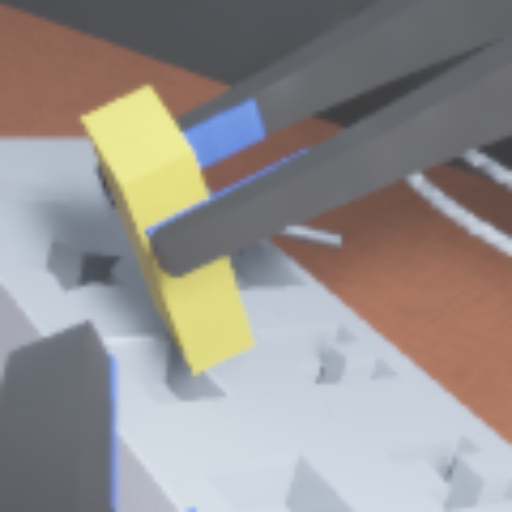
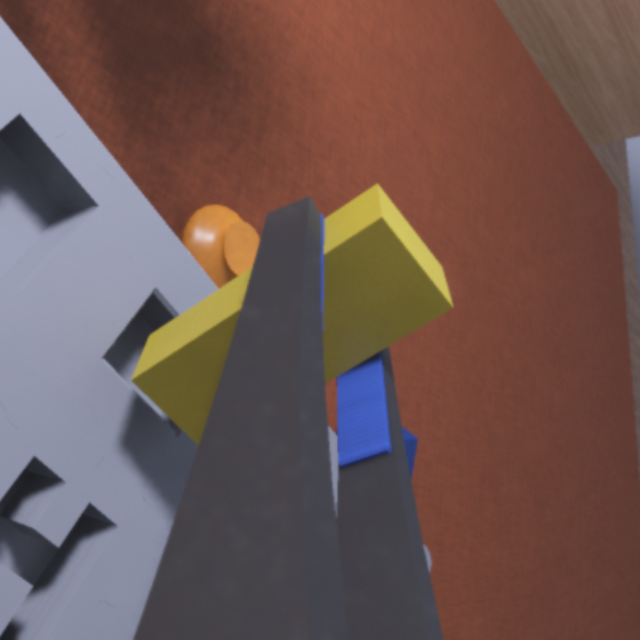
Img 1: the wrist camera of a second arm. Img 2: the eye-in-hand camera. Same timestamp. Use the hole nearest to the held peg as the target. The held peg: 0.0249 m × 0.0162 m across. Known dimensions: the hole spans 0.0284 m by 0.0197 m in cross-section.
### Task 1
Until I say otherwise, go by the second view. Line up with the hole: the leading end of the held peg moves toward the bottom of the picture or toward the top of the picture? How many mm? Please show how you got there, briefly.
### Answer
Tip at x=177, y=393, hole at x=166, y=362
Gap along the axis ≈ 11.0 mm
Pushed straight in, it lands at x=147, y=389
Its miss has a component of 28.9 px toward the bottom of the picture
Scale that way ≈ 4.35 px/mm
Offset = 28.9 / 4.35 = 6.6 mm
Answer: 6.6 mm up
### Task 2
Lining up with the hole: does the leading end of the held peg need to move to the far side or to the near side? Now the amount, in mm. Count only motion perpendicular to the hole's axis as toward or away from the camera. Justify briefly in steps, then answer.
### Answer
The second view: tip at x=177, y=393, hole at x=166, y=362
The first view: tip at x=204, y=325, hole at x=166, y=366
Let g be the gap along the axis, d the offset away from the second view's camera, and s the offset downward in the second view
s ≈ 6.7 mm
In the second view it looks 3.4 mm out along the axis: 0.63 g + 0.78 d - 0.02 s = 3.4
In the first view it looks 6.7 mm across the axis (right is positive): -0.91 d + 0.4 s = 6.7
Solving: g = 11.1 mm, d = -4.4 mm
Answer: 4.4 mm to the far side
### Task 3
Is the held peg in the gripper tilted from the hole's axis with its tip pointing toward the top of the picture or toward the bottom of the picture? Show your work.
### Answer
Tip at x=177, y=393
50 mm back along its center line: x=356, y=280
If it were straight, that would be at x=354, y=416
The difference has a component of 138.9 px toward the top of the picture
At about 5.2 px/mm, that's 138.9 / 5.2 = 26.7 mm
Its rear end leans asin(26.7 / 50) = 32° that way, so its tip points toward the bottom of the picture
Answer: Down
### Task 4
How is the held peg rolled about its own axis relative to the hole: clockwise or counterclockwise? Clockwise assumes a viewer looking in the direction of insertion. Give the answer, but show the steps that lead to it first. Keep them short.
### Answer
Across its tip, its midline runs from x=140, y=356 to x=213, y=428
Matched to the hole, that would run from x=139, y=360 to x=213, y=423
So it's rolled about 6° clockwise
Answer: Clockwise
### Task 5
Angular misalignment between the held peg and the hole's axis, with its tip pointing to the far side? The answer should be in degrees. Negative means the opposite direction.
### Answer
-11
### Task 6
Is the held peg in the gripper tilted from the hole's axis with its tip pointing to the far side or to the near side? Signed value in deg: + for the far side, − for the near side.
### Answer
-11
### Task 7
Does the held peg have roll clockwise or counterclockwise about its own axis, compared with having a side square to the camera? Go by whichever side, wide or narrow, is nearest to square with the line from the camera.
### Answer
Counterclockwise
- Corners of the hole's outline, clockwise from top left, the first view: x=106, y=340, x=174, y=335, x=230, y=394, x=158, y=401
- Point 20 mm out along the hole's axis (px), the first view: x=183, y=294
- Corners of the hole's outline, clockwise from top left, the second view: x=155, y=292, x=219, y=365, x=177, y=431, x=105, y=358
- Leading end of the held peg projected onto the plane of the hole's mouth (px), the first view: x=195, y=364
